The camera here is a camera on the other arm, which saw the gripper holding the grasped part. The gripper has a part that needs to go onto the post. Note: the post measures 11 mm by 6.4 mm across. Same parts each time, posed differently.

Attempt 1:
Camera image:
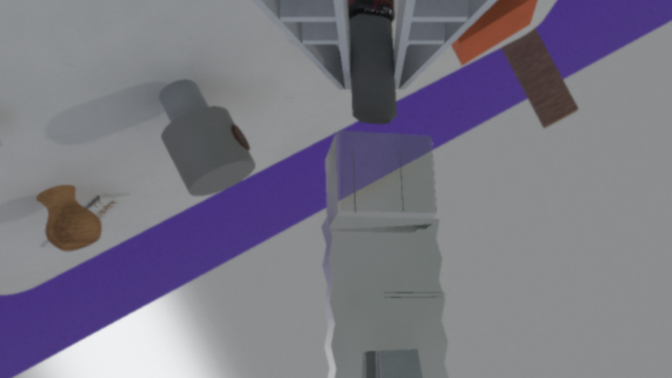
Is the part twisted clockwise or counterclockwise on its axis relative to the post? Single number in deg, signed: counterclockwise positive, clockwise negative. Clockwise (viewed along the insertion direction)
0

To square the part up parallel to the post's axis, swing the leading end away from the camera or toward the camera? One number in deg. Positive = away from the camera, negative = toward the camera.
0

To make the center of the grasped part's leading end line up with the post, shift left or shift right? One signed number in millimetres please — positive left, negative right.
0.0
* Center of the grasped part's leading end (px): (376, 148)

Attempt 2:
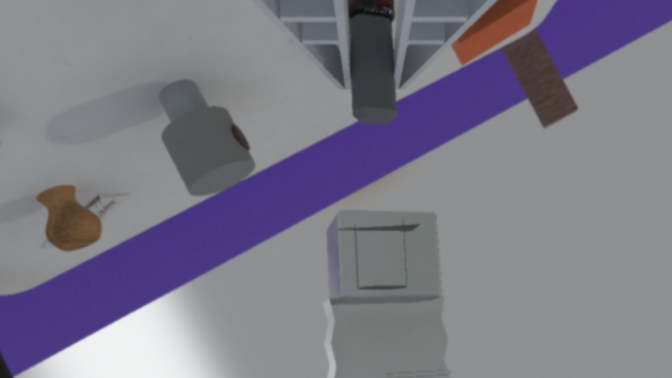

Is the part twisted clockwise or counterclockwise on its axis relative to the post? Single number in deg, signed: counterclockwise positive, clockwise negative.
0

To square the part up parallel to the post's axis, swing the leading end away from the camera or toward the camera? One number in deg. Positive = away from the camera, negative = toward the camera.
0

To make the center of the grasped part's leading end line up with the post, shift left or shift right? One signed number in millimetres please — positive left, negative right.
-0.2
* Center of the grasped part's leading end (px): (379, 221)

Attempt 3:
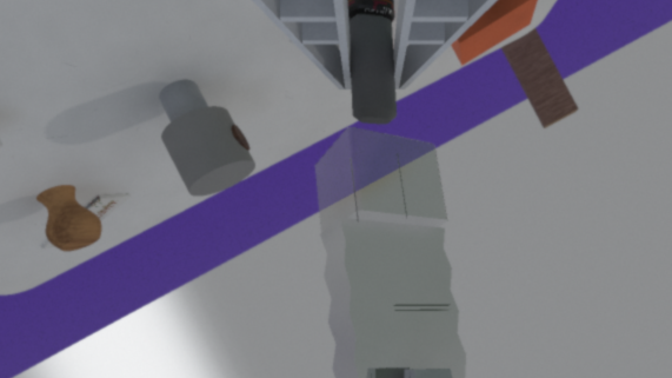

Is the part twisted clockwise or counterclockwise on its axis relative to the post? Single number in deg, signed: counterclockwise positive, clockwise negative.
-16

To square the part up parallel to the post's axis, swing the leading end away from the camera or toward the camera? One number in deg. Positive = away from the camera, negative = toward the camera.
-6

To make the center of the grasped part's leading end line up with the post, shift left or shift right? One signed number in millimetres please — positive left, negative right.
-0.6
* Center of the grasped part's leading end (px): (374, 155)

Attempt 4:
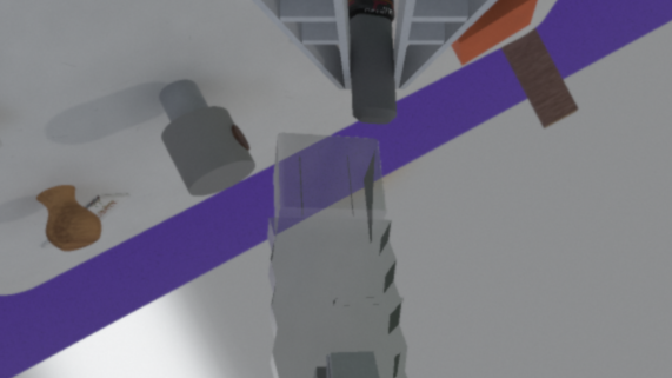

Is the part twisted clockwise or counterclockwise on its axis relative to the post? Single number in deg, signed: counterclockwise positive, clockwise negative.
0

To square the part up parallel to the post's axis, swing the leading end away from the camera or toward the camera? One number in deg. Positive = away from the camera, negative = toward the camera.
-12

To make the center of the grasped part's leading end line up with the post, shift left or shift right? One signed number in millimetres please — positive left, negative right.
-12.5
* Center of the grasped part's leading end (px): (323, 158)
